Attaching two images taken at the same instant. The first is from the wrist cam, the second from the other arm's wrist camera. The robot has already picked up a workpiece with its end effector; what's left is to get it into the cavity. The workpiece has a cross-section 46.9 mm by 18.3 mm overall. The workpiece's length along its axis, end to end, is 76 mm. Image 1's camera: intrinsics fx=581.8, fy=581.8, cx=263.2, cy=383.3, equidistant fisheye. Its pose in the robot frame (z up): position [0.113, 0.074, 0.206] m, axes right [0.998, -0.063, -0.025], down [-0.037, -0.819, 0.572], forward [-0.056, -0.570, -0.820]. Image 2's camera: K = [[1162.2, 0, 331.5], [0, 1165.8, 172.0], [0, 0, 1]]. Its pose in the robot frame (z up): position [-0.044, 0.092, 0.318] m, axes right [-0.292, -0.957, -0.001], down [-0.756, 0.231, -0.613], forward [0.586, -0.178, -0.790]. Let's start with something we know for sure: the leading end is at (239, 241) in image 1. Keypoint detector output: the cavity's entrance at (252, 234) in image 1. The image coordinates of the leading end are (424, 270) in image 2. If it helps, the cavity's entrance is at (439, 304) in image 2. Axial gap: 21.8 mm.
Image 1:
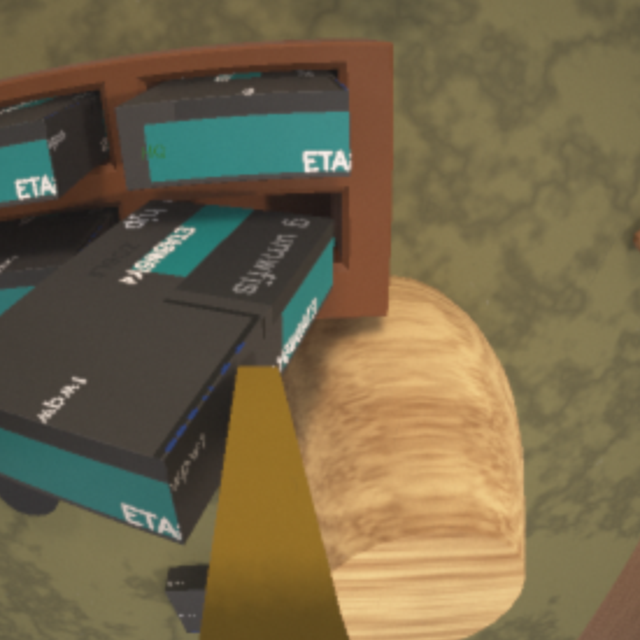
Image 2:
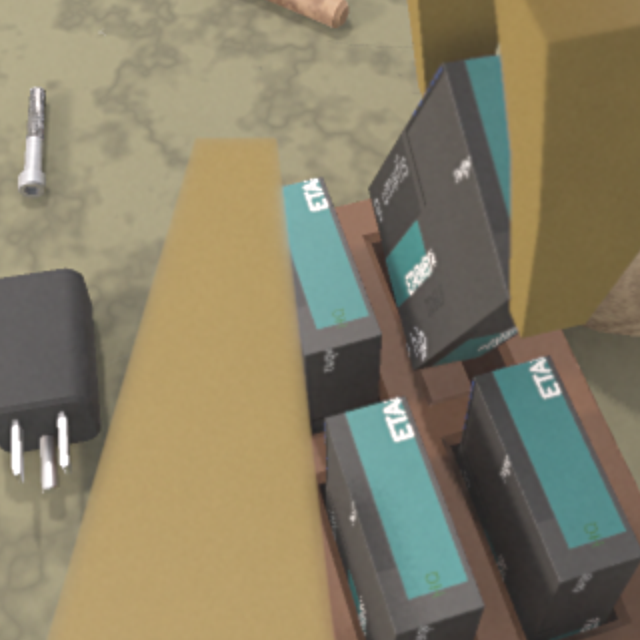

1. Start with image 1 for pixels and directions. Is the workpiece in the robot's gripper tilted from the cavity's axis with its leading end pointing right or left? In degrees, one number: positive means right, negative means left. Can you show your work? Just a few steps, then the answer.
Leading end at (239, 241)
50 mm back along its center line: (128, 360)
If it were straight, that would be at (220, 349)
The difference has a component of 93.6 px left
At about 5.77 px/mm, that's 93.6 / 5.77 = 16.2 mm
Its tail end leans asin(16.2 / 50) = 19° that way, so its leading end points right
Final answer: +19

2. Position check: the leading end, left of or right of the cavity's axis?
Left

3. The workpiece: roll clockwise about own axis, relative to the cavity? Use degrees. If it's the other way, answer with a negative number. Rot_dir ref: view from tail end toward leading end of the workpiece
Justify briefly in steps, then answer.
Across its leading end, its midline runs from (155, 232) to (333, 255)
Matched to the cavity, that would run from (156, 235) to (333, 251)
So it's rolled about 2° clockwise
Final answer: +2

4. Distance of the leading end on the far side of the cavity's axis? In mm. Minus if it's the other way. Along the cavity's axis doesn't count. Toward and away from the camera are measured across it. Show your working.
Image 1: leading end at (239, 241), cavity at (252, 234)
Image 2: leading end at (424, 270), cavity at (439, 304)
Let g be the gap along the axis, d the offset away from image 1's camera, and s the offset to the right in image 1
s ≈ -3.2 mm
In image 1 it looks 2.2 mm out along the axis: 0.35 g + 0.94 d + 0.03 s = 2.2
In image 2 it looks 7.7 mm out along the axis: 0.53 g + 0.22 d + 0.82 s = 7.7
Solving: g = 21.8 mm, d = -5.7 mm
Final answer: -5.7

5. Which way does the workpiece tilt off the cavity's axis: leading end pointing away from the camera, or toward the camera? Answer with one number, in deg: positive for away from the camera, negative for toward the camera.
-8

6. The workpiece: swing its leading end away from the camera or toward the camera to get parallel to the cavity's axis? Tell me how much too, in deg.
Away, 8 degrees
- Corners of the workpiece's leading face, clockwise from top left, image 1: (151, 199), (334, 218), (332, 289), (160, 263)
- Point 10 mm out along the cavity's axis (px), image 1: (251, 247)
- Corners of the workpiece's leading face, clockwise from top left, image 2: (367, 188), (435, 176), (483, 356), (413, 371)
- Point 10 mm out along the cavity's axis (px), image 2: (441, 284)
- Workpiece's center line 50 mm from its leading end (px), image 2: (480, 211)
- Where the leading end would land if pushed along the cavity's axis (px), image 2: (419, 316)
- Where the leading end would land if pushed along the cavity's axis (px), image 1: (244, 213)

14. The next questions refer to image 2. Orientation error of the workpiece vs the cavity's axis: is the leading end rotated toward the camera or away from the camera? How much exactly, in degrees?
Away, 17 degrees

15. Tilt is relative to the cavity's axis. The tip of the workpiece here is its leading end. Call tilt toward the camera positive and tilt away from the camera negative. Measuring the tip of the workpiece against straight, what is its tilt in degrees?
-17°
